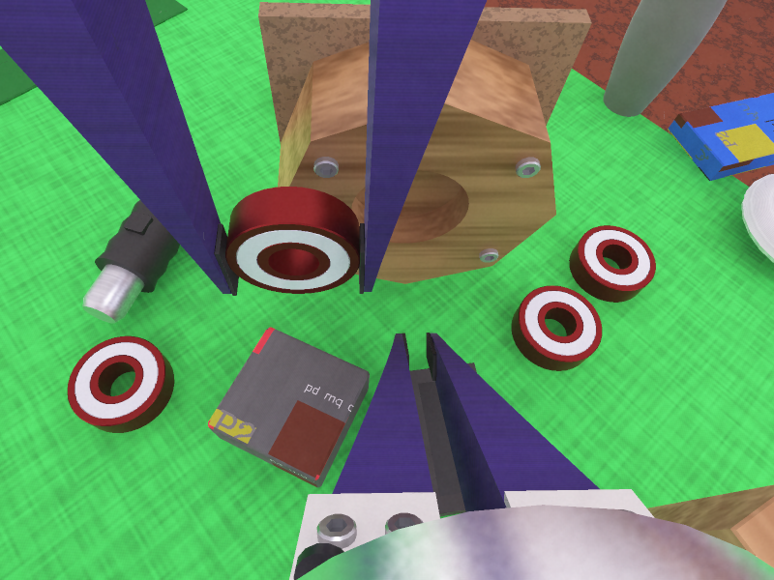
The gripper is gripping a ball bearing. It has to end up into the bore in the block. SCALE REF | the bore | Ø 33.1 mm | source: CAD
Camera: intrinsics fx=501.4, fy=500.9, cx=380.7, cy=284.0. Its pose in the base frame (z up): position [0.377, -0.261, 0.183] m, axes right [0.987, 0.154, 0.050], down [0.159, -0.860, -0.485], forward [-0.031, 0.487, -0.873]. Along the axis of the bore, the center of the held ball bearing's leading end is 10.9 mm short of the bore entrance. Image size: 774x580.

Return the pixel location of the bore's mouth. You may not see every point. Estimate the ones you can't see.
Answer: [409, 210]

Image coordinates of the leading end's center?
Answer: [295, 228]

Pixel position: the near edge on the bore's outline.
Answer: [415, 170]

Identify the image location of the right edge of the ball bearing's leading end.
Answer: [359, 227]

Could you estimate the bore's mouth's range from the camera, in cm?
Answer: 14.3 cm

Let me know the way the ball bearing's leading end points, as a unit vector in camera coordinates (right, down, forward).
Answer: [-0.04, -0.87, 0.49]

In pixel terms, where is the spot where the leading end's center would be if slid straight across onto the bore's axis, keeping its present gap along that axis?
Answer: [412, 242]

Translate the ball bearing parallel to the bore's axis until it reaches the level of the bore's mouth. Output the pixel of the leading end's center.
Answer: [297, 194]

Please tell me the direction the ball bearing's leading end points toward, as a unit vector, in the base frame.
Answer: [-0.19, 0.98, -0.01]

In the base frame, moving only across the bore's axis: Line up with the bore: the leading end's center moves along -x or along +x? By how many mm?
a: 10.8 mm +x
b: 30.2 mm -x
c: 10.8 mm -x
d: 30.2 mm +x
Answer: d

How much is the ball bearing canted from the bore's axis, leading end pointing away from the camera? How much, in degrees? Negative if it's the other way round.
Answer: 1

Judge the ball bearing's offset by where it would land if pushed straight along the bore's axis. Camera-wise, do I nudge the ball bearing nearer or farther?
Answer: farther

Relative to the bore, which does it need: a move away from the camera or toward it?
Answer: away

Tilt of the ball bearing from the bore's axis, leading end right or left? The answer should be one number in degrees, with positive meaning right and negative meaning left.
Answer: 0

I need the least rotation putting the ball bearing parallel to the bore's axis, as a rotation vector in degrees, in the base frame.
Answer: [1, 0, 0]
